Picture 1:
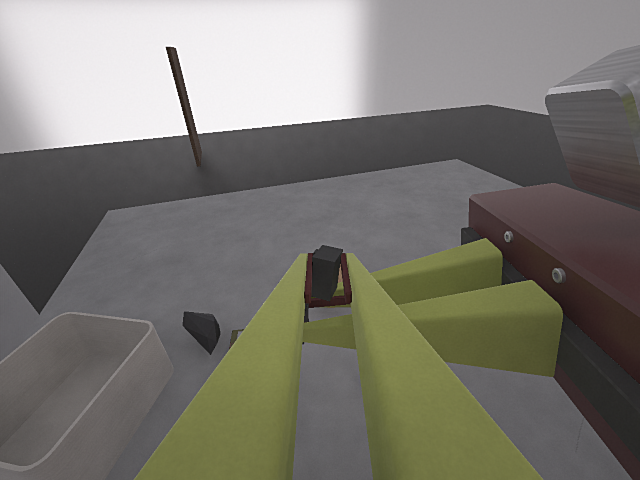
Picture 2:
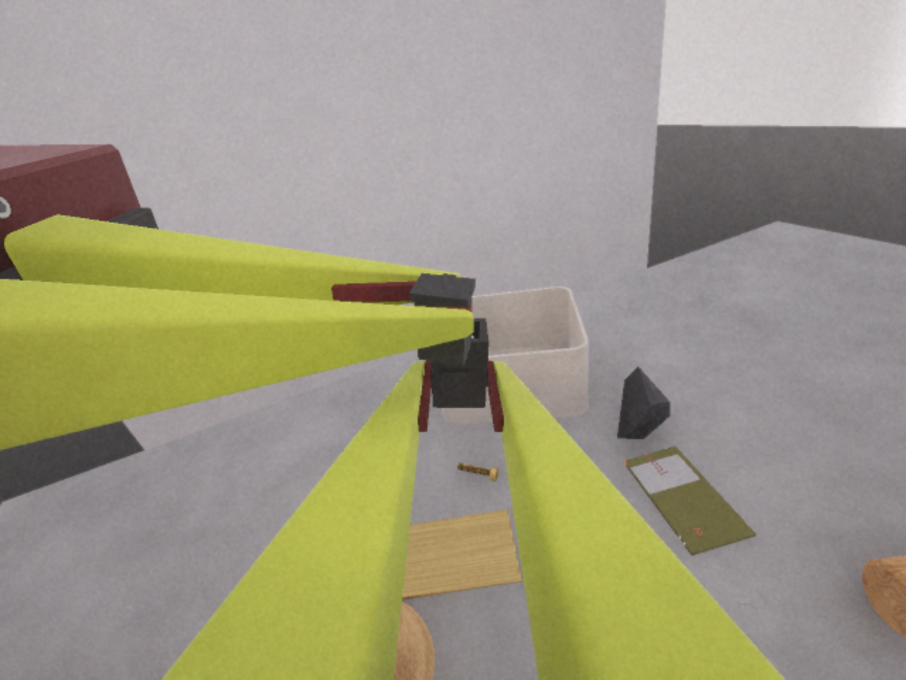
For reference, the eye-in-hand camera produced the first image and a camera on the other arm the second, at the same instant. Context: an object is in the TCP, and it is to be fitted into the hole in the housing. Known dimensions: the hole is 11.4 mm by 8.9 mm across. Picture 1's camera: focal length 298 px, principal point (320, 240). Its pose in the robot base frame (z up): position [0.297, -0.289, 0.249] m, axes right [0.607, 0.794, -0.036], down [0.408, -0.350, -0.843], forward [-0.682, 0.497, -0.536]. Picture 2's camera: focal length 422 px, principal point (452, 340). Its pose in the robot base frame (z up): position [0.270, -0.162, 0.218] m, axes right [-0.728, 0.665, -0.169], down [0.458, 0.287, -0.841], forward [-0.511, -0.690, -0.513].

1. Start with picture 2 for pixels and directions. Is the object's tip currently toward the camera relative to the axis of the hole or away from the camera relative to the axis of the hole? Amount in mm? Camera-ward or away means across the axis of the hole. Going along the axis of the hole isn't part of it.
15.0 mm toward

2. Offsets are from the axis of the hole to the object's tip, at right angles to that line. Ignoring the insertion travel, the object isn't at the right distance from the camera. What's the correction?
Move it farther from the camera.

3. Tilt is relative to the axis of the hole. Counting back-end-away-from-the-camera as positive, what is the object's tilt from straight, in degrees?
-5.4 degrees

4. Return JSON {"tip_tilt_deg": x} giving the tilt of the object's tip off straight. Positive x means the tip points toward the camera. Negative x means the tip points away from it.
{"tip_tilt_deg": -5.4}

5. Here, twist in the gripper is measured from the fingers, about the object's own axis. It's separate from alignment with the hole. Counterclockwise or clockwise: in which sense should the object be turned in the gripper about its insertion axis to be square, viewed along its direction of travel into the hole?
Counterclockwise

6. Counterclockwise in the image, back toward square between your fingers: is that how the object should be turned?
Yes

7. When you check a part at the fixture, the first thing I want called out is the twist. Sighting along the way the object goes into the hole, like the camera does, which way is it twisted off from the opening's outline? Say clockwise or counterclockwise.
clockwise

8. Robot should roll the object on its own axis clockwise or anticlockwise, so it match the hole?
anticlockwise
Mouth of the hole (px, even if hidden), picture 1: (290, 290)
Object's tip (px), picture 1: (324, 292)
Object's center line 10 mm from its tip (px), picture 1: (326, 271)
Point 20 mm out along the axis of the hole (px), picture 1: (288, 249)
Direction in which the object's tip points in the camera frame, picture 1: [-0.08, 0.91, 0.40]
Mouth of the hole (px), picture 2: (459, 329)
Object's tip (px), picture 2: (445, 352)
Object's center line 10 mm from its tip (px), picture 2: (444, 318)
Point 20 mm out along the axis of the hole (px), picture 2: (460, 260)
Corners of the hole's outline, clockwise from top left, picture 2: (439, 321), (479, 321), (480, 338), (438, 338)
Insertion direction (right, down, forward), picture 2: [0.00, 0.85, 0.53]
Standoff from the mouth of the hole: 2.5 mm
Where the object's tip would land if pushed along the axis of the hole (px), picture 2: (445, 360)
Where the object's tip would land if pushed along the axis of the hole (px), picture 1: (324, 297)

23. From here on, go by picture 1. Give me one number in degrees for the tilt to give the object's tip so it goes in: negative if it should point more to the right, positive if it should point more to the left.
-5.2°
